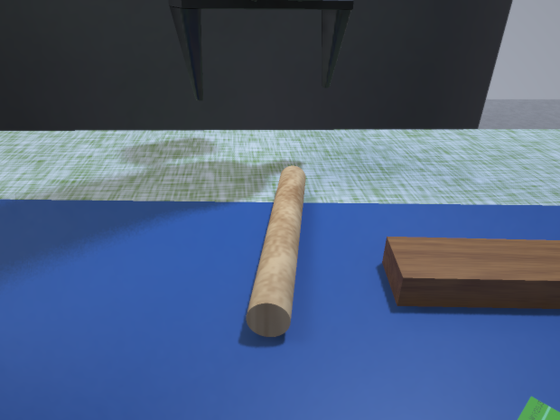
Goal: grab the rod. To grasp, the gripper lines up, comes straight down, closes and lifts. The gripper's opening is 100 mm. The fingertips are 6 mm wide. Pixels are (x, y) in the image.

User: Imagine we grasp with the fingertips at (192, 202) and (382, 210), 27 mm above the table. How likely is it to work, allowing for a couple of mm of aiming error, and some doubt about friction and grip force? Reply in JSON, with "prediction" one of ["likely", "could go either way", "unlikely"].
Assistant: {"prediction": "unlikely"}
